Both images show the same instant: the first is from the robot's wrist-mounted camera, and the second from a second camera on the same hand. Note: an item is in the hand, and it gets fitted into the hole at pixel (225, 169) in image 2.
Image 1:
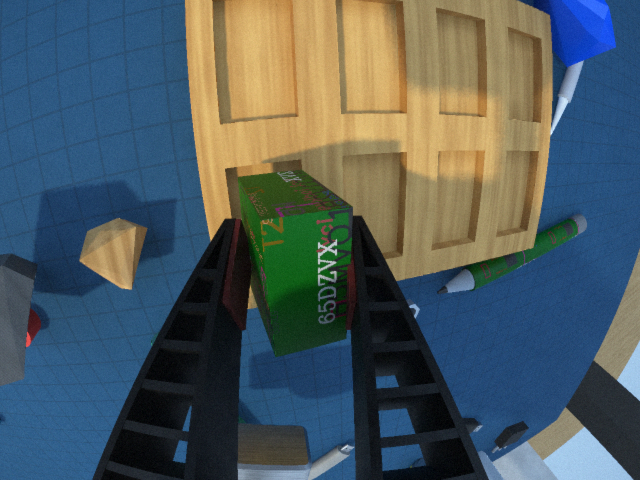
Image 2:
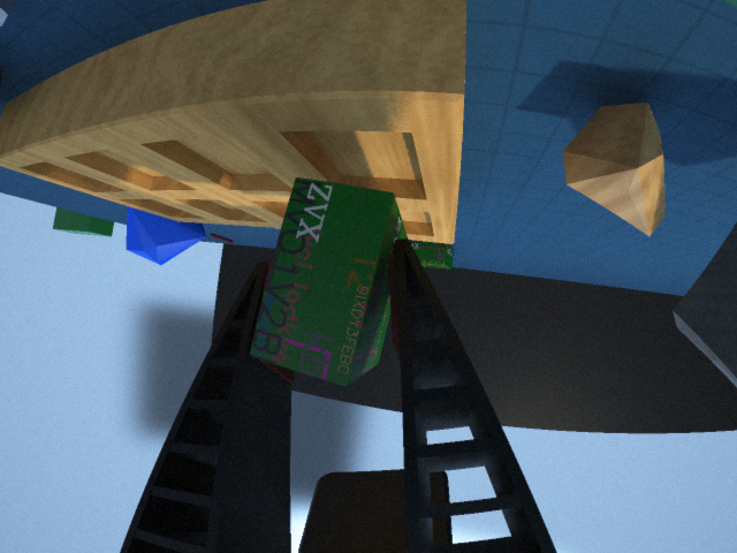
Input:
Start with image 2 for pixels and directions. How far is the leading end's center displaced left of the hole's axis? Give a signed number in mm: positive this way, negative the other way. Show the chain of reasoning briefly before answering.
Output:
Leading end at [361, 212], hole at [225, 169]
Gap along the axis ≈ 8.5 mm
Pushed straight in, it lands at [367, 173]
Its miss has a component of 141.1 px right
Scale that way ≈ 4.5 px/mm
Offset = 141.1 / 4.5 = 31.4 mm
So: -31.4

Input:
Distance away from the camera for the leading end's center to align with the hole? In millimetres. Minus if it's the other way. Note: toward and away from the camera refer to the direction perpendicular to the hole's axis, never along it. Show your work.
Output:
Image 2: leading end at [361, 212], hole at [225, 169]
Image 1: leading end at [273, 229], hole at [375, 210]
Let g be the gap along the axis, d the offset away from image 2's camera, and s the offset to the right in image 2
s ≈ 31.4 mm
In image 2 it looks 2.8 mm out along the axis: 0.96 g + 0.27 d - 0.05 s = 2.8
In image 1 it looks 20.6 mm across the axis (down is positive): -0.98 d + 0.21 s = 20.6
Solving: g = 8.6 mm, d = -14.3 mm
So: 14.3

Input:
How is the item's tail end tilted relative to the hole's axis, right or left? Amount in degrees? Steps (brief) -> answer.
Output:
Leading end at [361, 212]
30 mm back along its center line: [326, 357]
If it were straight, that would be at [342, 359]
The difference has a component of 16.8 px left
At about 4.91 px/mm, that's 16.8 / 4.91 = 3.4 mm
Its tail end leans asin(3.4 / 30) = 7° that way, so its leading end points right
So: left, 7°
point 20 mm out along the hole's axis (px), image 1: [405, 232]
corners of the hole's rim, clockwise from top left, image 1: [342, 155], [407, 151], [402, 256], [344, 266]
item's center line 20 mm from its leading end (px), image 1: [294, 264]
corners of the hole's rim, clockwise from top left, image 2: [139, 144], [218, 135], [297, 191], [229, 190]
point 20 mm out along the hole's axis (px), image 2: [209, 251]
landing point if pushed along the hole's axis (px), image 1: [270, 219]

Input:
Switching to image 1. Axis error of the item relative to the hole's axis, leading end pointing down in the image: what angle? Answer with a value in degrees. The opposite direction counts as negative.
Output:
-3
